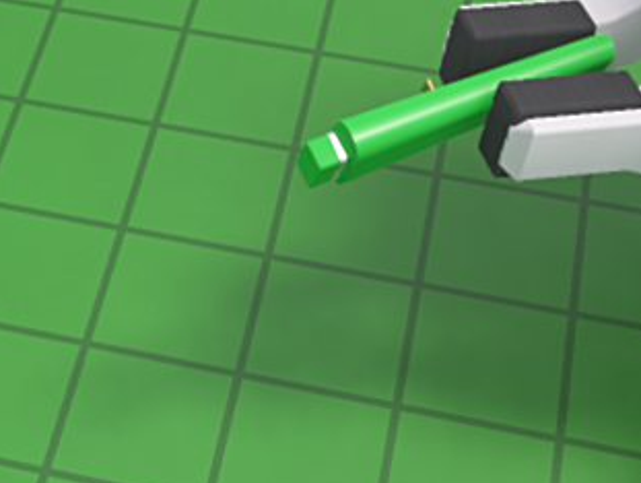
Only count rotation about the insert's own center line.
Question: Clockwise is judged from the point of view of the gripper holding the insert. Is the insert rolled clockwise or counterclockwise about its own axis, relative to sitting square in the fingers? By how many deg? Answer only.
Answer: 25° counterclockwise
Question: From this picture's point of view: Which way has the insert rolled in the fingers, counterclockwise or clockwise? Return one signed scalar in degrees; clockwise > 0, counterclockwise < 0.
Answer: 25
